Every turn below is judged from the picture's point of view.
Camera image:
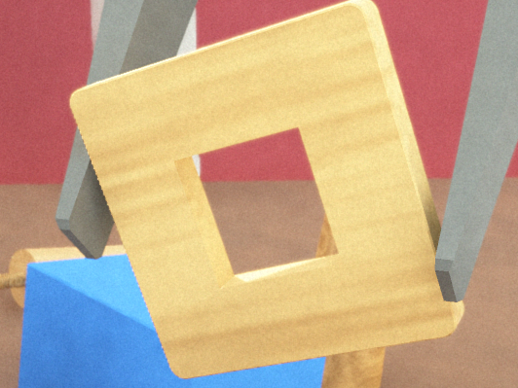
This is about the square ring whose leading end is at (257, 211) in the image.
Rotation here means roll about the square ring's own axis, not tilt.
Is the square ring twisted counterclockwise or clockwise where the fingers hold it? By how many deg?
18° counterclockwise
